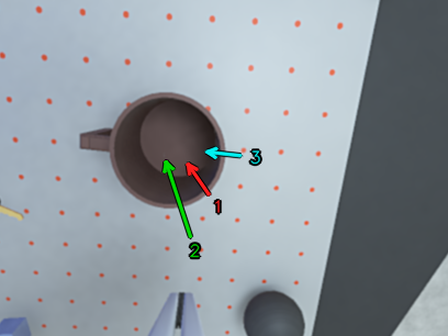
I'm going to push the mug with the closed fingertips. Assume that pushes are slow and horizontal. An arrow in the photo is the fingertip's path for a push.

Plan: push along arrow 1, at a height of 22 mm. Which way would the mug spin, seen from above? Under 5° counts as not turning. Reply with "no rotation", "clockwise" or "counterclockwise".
no rotation
